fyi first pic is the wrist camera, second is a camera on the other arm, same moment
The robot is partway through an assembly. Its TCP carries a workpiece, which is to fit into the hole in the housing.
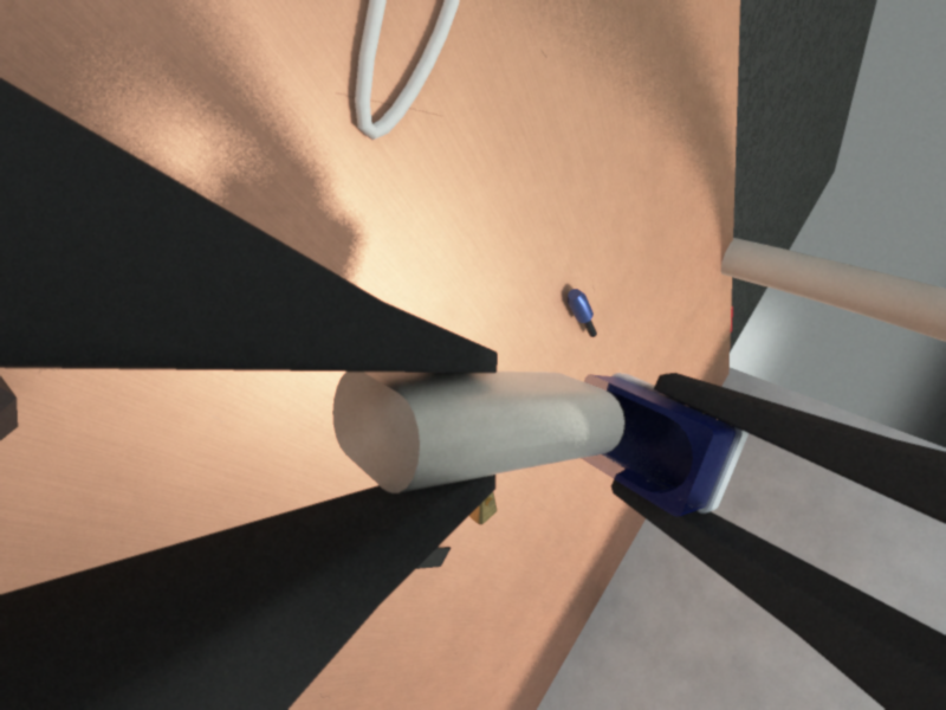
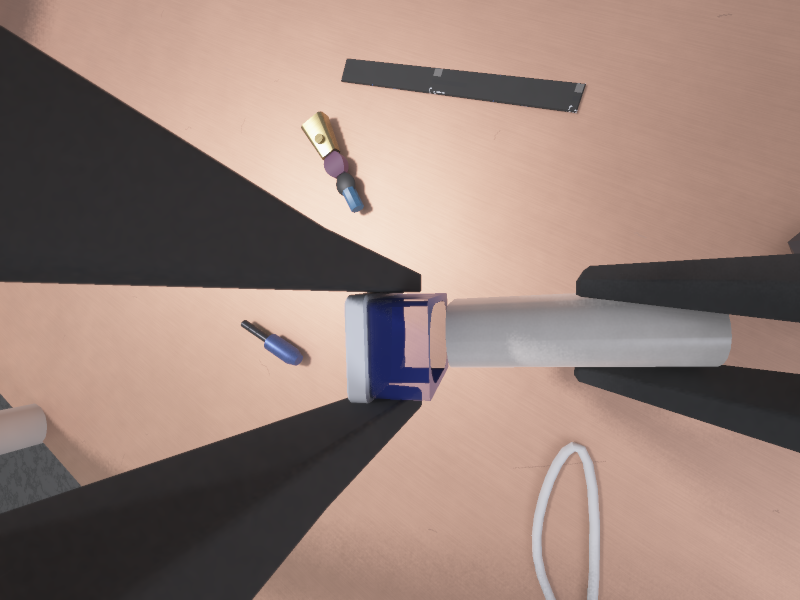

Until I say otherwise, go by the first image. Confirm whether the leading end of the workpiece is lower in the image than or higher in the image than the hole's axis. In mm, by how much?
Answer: higher, 10.1 mm
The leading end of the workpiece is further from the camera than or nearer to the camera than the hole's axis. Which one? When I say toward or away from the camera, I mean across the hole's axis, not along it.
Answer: further
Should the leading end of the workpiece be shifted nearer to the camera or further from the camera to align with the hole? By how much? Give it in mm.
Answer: nearer, 19.5 mm
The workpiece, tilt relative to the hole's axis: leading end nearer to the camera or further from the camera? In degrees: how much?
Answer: 0°
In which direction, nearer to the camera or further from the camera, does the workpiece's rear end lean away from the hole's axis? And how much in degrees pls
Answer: 0°
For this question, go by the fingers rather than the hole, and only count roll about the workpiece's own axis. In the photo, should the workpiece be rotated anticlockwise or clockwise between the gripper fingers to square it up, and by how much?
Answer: It should be rotated 16° anticlockwise between the fingers.
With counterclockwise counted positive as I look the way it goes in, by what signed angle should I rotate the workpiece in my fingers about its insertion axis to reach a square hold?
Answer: 16°
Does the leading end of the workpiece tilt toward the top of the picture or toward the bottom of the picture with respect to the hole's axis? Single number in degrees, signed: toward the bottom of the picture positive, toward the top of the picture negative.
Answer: -2
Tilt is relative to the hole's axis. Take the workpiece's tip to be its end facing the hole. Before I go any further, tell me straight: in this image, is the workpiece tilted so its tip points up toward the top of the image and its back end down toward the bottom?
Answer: Yes
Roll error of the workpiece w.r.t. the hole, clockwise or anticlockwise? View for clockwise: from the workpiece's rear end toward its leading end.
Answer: anticlockwise
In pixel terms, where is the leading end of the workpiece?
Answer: [573, 411]
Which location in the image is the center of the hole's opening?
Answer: [628, 439]
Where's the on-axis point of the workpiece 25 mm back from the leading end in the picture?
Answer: [526, 414]
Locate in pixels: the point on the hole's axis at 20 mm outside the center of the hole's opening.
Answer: [593, 442]
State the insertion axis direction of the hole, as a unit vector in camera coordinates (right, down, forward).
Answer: [0.74, 0.08, 0.67]
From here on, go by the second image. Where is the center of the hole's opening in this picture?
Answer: [439, 338]
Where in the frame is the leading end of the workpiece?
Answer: [453, 330]
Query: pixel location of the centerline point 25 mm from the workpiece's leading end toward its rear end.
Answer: [521, 329]
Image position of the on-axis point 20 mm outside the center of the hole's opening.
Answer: [501, 339]
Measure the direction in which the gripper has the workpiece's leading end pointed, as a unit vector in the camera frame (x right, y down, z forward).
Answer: [-0.97, 0.05, 0.26]
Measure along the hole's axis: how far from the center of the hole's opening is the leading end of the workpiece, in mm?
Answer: 2.2 mm
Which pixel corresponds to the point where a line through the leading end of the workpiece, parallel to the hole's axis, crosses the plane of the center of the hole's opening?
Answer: [447, 330]
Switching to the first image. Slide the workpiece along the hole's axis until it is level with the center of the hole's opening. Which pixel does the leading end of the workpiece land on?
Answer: [577, 411]
